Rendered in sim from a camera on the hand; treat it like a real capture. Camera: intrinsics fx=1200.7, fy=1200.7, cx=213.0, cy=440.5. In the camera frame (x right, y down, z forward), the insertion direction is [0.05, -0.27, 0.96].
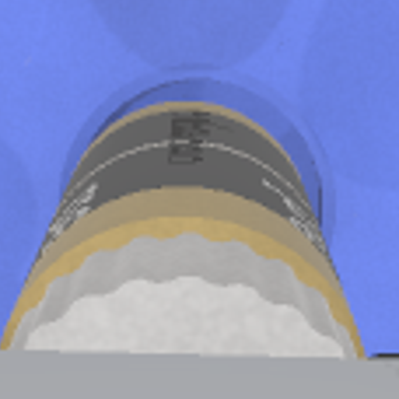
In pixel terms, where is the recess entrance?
(196, 210)

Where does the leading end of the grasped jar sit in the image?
(186, 222)

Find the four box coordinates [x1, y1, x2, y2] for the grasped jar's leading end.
[80, 114, 292, 323]

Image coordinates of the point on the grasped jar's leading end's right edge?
(292, 221)

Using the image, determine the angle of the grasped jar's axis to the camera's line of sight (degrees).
14°

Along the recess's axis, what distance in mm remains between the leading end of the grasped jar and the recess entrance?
Can't tell exactly when looking along the axis: probably 8 to 28 mm. A side view would help.

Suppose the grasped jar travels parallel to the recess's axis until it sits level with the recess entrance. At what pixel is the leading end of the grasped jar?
(196, 207)

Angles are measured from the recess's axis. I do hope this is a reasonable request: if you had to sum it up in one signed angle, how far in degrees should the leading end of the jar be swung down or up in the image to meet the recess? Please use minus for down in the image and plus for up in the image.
-8°

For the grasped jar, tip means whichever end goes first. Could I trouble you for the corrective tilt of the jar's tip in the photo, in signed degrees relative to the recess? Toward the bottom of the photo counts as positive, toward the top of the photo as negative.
+8°

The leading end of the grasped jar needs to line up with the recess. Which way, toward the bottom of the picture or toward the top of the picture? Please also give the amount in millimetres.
0 mm

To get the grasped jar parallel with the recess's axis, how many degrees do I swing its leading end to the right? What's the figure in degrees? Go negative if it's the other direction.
4
